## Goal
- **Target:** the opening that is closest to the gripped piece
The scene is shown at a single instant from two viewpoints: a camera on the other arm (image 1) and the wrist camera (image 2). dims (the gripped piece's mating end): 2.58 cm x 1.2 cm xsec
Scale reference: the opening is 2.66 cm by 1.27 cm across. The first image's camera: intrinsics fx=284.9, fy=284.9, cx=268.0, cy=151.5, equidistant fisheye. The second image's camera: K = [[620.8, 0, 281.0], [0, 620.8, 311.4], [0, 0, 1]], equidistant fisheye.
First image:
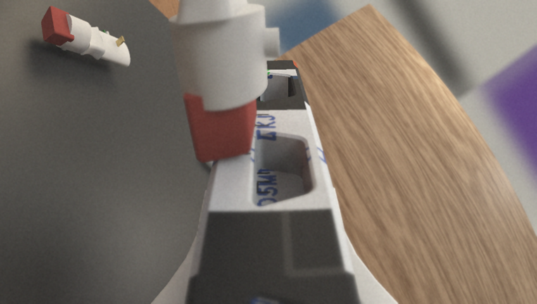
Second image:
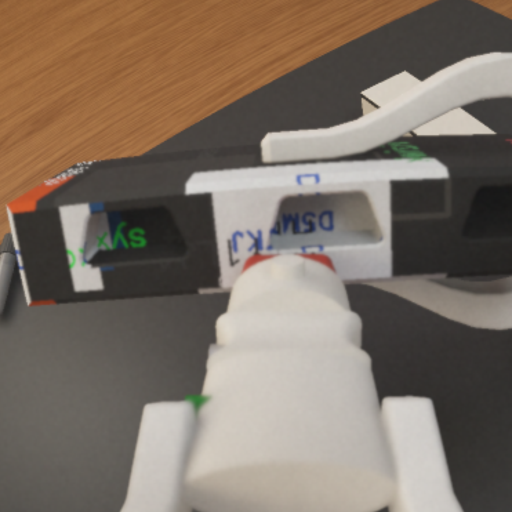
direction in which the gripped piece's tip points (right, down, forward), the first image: [0.04, 0.81, 0.58]

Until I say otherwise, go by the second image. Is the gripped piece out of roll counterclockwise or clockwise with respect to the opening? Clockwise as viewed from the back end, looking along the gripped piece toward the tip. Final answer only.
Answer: clockwise
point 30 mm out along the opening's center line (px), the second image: (335, 265)
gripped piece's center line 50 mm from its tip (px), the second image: (289, 393)

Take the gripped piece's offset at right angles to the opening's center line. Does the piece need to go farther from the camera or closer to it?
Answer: Closer to the camera, by 11.9 mm.

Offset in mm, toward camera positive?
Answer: -11.9 mm
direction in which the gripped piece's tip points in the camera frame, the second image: [0.01, -0.42, 0.91]

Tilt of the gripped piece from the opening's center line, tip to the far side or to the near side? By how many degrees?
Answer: near side, 1.2 degrees
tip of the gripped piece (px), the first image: (231, 132)
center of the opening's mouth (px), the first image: (281, 161)
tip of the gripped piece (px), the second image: (288, 277)

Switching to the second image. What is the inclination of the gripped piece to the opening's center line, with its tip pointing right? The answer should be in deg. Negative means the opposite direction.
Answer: 0.1
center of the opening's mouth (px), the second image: (325, 221)

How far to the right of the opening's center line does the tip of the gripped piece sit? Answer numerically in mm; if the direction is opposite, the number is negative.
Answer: -9.7

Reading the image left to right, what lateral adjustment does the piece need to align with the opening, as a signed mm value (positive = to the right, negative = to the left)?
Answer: +9.7 mm
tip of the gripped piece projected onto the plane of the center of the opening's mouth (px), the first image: (231, 140)
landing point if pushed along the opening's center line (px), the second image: (288, 274)
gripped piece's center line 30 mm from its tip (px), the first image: (217, 11)

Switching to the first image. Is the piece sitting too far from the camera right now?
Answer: Yes

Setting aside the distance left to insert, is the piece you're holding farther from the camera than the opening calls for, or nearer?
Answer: Farther
